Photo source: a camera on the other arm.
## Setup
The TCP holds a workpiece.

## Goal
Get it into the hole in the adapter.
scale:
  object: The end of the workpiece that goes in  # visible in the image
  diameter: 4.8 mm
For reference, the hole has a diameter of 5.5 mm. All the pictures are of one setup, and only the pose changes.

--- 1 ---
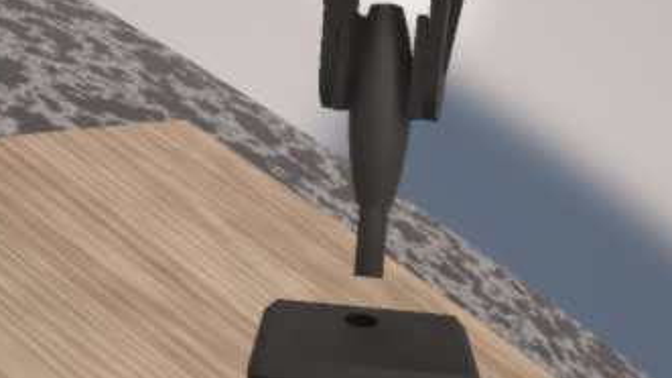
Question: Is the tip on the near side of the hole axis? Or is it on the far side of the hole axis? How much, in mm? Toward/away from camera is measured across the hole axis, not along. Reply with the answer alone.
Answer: 3.3 mm to the far side

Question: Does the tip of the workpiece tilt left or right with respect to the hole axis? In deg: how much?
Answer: 1° right

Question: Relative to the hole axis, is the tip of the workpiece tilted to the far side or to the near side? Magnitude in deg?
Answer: 19° to the near side

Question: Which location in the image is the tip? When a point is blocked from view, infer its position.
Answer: [368, 277]

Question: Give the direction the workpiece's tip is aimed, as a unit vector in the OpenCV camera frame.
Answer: [-0.08, 0.99, 0.07]

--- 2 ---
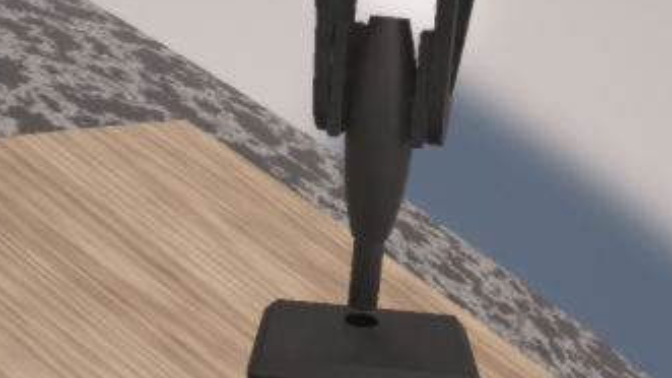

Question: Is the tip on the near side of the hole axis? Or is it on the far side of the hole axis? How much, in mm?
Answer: 0.2 mm to the far side

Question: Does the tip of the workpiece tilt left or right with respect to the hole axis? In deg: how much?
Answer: 0°

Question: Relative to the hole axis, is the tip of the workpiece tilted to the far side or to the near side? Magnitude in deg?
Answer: 0°

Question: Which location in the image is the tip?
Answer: [362, 305]

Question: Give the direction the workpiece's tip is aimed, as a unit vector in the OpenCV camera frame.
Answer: [-0.05, 0.92, 0.40]
